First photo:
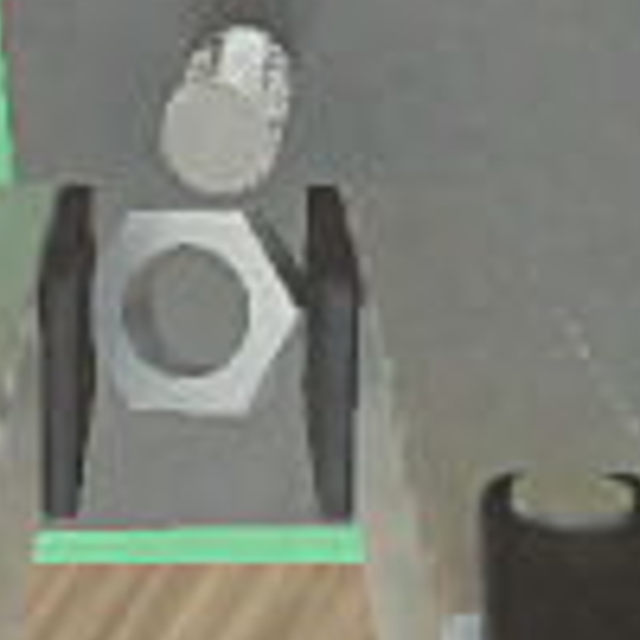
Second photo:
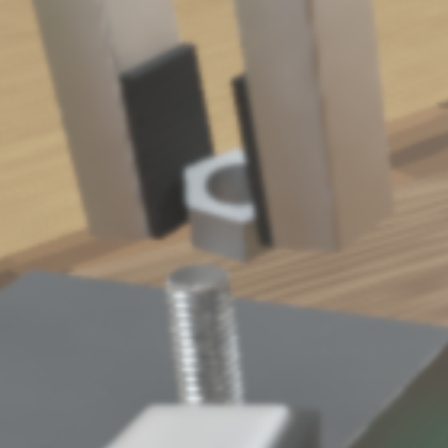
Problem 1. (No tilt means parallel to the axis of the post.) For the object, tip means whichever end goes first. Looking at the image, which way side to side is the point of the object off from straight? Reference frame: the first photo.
Right

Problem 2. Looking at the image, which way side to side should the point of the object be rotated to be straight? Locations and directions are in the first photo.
Left

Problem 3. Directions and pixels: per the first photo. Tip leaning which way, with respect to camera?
Away from the camera.

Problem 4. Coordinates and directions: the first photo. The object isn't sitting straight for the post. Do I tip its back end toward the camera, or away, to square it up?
Away

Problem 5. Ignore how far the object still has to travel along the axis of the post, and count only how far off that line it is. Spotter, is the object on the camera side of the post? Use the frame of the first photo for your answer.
No

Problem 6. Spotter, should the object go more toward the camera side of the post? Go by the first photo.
Yes

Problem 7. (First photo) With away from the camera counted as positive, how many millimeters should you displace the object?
-10.4 mm
